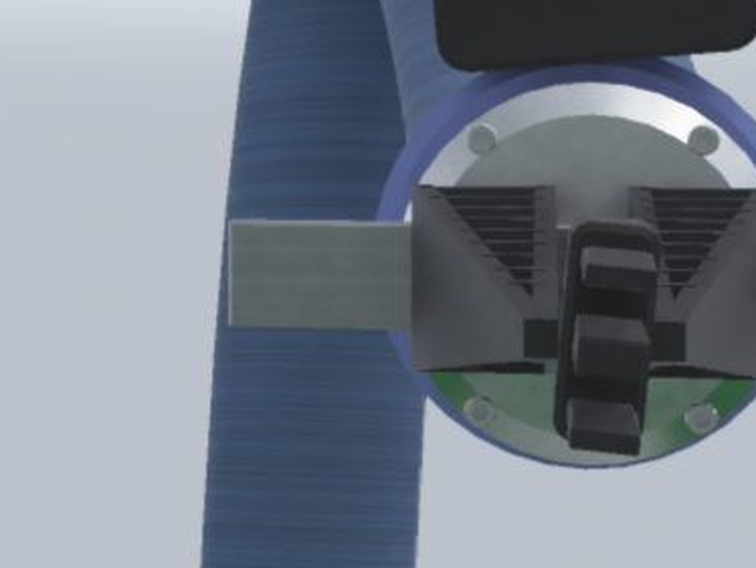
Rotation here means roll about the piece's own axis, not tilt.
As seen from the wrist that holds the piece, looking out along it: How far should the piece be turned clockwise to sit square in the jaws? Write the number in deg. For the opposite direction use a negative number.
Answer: 4.9
